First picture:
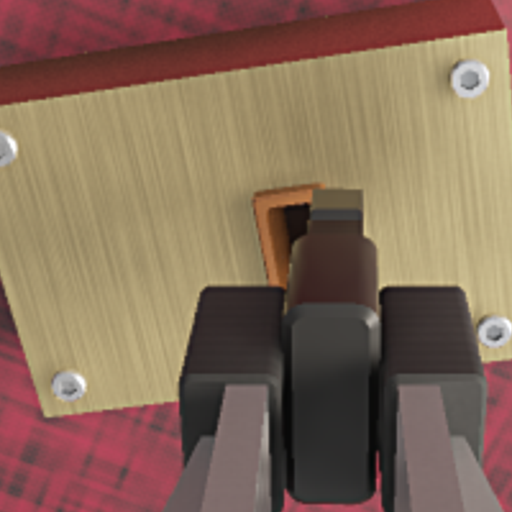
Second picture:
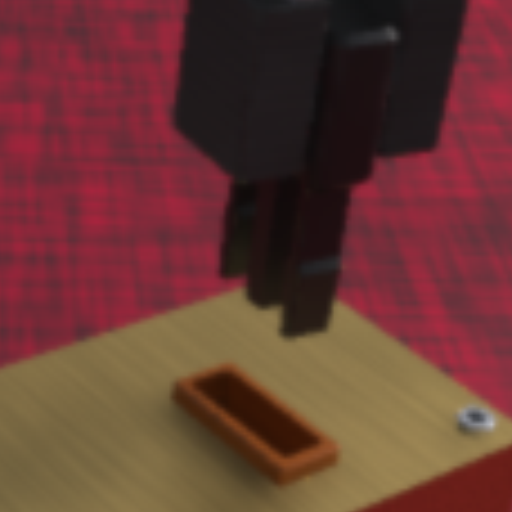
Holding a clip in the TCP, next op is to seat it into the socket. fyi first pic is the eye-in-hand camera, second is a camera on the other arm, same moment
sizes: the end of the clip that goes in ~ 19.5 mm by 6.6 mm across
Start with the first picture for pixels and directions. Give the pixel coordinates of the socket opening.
[300, 270]

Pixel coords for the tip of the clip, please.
[337, 252]

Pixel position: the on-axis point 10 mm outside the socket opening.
[297, 299]

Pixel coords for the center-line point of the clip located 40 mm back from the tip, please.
[331, 402]

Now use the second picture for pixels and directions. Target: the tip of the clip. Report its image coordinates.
[272, 301]

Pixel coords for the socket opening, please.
[255, 412]

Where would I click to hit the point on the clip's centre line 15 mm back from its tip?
[287, 201]

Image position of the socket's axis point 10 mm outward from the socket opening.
[264, 348]

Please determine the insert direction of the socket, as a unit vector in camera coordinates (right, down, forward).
[-0.07, 0.80, 0.60]

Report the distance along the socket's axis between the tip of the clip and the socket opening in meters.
0.012 m

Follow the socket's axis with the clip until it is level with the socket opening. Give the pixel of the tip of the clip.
[261, 373]

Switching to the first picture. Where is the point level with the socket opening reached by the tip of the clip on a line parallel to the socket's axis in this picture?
[339, 220]

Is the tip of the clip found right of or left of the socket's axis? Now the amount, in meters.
Right, 0.005 m

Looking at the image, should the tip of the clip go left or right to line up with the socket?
Left

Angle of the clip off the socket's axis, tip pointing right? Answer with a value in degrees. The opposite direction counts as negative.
0

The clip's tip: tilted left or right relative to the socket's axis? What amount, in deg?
0°

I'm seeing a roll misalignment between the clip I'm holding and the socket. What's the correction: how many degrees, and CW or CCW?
9° CCW

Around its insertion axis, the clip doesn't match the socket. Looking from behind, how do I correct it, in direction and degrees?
Counter-clockwise by 9°

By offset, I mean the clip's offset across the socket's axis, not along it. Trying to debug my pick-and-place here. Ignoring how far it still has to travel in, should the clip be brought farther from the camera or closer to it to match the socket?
Farther

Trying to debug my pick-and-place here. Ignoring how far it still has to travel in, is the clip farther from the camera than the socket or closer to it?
Closer
